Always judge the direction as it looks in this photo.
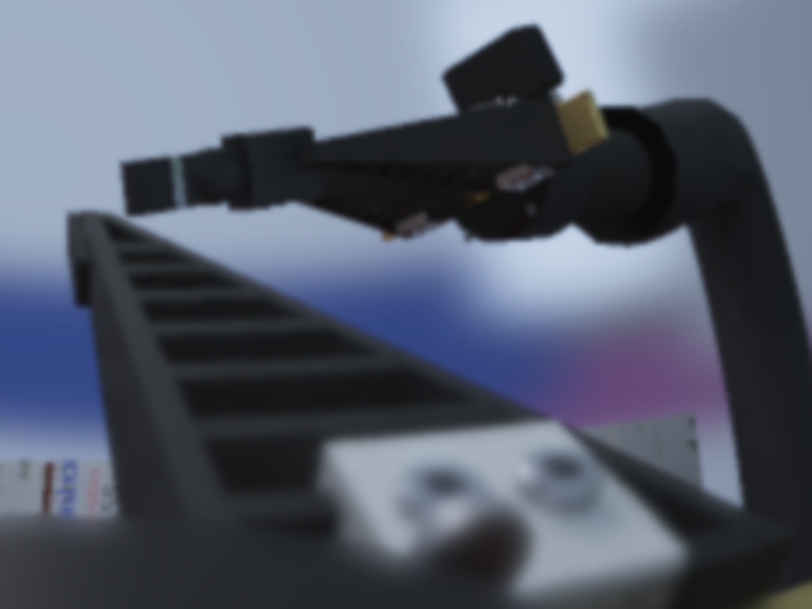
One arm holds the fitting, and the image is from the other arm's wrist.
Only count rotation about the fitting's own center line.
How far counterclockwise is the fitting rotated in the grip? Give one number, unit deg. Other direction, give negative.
-19
